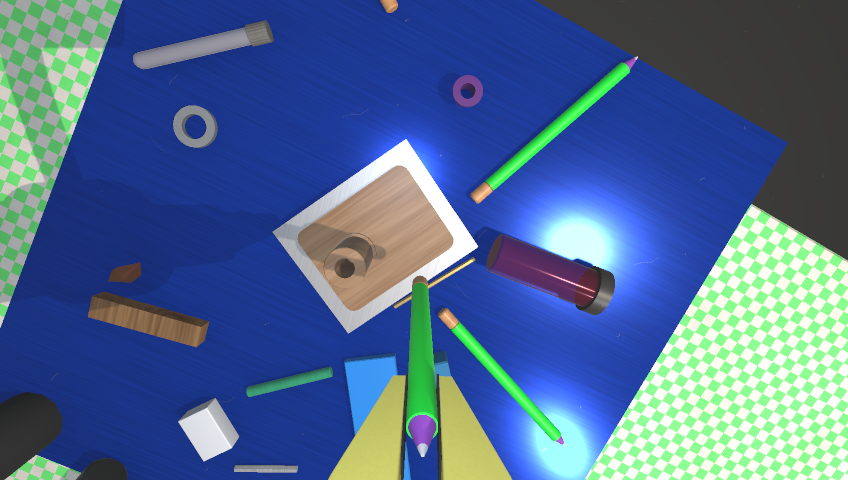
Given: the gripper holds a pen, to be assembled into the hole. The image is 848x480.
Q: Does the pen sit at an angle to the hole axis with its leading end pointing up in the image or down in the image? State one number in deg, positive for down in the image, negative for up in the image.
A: -2.5
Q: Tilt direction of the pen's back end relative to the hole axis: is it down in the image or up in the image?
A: Down
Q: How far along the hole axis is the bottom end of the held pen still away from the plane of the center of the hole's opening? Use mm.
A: 2 mm
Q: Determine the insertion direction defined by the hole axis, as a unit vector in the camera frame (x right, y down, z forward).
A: [-0.03, -0.15, 0.99]
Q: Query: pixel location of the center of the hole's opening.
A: (344, 268)
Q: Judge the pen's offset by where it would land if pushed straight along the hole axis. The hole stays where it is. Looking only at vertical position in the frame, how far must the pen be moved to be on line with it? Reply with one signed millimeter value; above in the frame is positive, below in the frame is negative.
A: +8 mm
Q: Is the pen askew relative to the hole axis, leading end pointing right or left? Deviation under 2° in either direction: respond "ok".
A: ok
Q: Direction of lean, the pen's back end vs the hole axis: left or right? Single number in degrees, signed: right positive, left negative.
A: -0.7
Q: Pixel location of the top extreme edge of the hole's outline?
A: (344, 258)
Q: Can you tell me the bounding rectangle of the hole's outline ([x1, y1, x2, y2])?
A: [334, 258, 354, 278]
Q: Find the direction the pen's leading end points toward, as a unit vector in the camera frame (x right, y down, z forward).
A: [-0.01, -0.19, 0.98]
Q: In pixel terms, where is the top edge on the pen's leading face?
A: (420, 276)
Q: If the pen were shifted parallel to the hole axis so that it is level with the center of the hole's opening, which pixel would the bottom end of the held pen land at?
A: (419, 281)
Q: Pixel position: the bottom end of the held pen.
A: (420, 282)
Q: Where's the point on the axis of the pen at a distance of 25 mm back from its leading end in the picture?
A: (420, 297)
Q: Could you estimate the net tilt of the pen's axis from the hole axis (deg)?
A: 2.6
